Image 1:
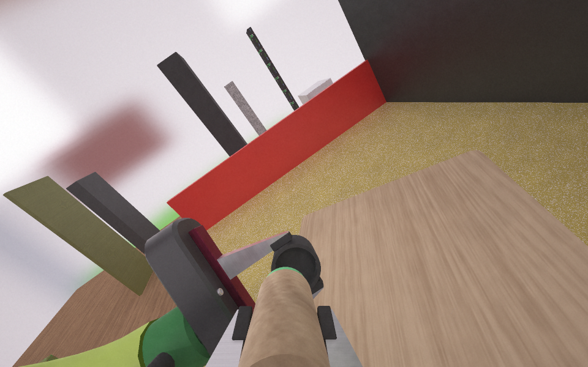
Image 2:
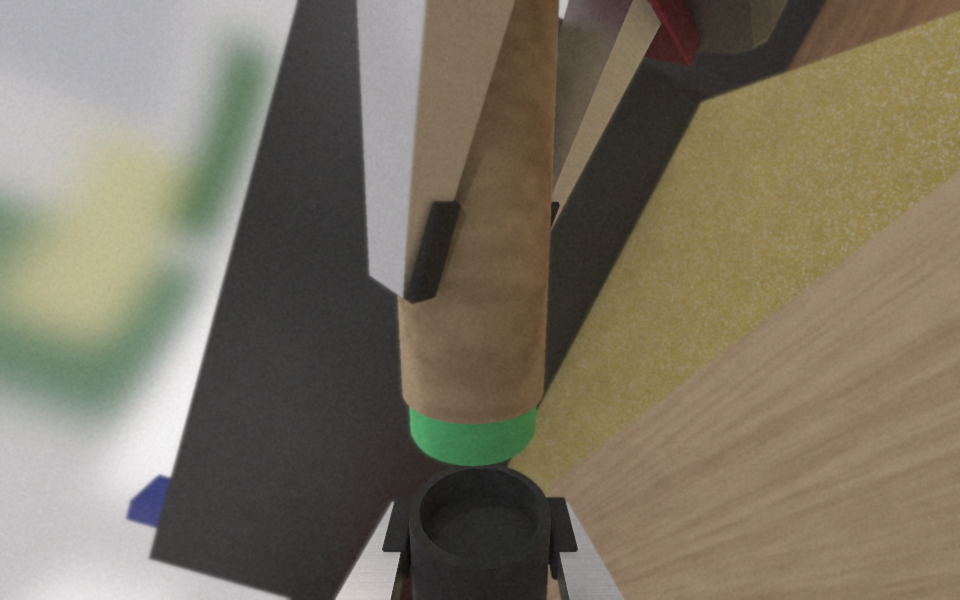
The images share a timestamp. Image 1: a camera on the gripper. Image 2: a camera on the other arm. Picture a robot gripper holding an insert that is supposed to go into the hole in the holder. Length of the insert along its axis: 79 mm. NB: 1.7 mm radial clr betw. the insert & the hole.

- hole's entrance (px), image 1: x=296, y=268
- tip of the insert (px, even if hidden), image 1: x=285, y=288
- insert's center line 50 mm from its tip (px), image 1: x=284, y=341
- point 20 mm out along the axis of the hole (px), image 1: x=297, y=279
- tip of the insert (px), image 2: x=473, y=428
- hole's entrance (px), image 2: x=480, y=507
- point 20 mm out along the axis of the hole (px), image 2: x=480, y=434
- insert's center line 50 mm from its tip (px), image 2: x=472, y=179
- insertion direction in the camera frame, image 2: [0.00, 0.97, 0.24]
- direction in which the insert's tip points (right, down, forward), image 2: [0.00, 0.97, 0.24]
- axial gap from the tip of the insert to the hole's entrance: 26 mm
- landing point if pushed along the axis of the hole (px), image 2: x=473, y=533
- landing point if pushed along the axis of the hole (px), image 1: x=285, y=273
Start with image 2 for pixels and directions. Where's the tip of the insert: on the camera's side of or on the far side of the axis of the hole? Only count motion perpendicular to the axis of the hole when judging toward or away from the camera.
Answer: camera's side
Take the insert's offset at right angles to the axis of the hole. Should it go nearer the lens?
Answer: No
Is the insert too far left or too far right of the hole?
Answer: left
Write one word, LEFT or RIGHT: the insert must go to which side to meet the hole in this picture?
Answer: RIGHT
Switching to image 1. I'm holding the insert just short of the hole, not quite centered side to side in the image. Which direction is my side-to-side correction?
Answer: Rightward.
